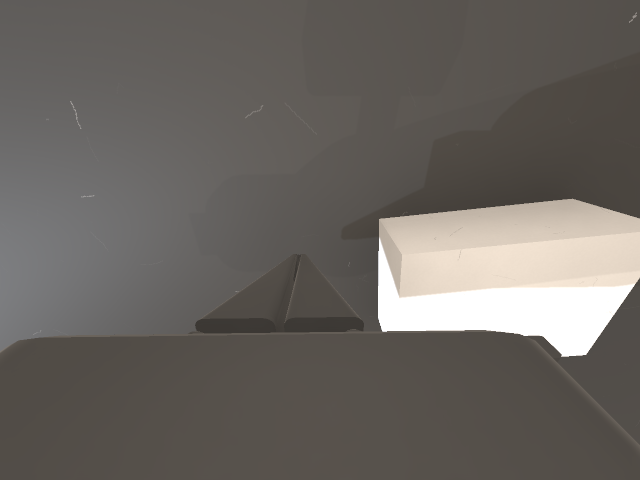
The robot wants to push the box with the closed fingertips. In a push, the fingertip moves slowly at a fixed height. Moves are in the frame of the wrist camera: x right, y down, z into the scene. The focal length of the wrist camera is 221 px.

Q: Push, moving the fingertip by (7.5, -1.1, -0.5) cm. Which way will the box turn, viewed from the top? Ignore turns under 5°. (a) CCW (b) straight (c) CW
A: c

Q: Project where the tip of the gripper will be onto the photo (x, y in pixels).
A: (460, 236)

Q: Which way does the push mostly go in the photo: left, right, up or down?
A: right

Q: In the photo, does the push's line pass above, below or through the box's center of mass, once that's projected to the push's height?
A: Above it
